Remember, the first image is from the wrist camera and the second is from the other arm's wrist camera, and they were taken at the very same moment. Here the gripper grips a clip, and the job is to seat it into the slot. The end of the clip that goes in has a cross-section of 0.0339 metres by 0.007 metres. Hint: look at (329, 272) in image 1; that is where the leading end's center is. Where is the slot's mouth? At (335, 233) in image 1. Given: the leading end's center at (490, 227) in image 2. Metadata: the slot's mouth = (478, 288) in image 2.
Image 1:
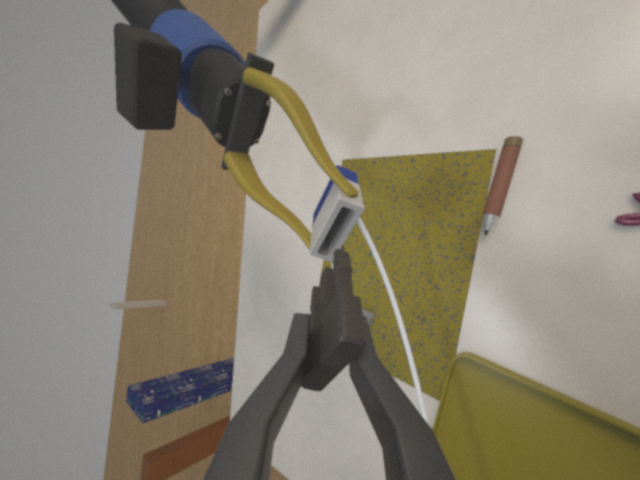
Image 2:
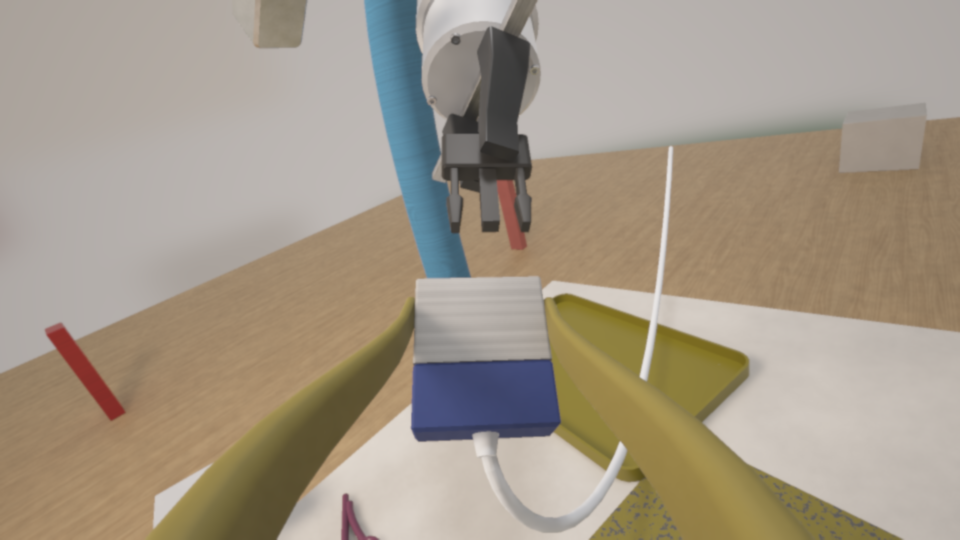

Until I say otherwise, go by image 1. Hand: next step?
Move the clip 3.5 mm right and 5.1 mm to the near side. Then push it straight in.

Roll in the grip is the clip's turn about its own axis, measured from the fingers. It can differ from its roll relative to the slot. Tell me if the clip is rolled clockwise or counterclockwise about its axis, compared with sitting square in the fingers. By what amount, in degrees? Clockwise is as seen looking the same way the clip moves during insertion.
clockwise, 21.0°

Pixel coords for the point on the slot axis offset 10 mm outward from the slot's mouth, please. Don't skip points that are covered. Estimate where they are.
(335, 244)

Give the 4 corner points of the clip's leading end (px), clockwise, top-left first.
(336, 248), (349, 253), (323, 293), (311, 289)

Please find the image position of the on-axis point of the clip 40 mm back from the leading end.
(330, 347)

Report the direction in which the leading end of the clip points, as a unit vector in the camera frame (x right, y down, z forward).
[0.02, -0.60, 0.80]

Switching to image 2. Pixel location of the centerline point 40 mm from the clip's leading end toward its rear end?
(485, 154)

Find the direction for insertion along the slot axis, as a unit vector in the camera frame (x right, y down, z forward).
[0.05, 0.84, -0.53]

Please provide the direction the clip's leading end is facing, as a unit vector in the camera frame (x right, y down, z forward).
[0.05, 0.84, -0.54]

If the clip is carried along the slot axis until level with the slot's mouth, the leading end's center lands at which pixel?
(495, 286)

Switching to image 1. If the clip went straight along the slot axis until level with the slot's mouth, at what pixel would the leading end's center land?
(329, 240)

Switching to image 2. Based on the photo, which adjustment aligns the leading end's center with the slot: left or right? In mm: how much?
left, 6.2 mm

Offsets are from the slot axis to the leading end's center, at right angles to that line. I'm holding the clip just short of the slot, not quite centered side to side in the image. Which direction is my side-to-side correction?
Leftward.
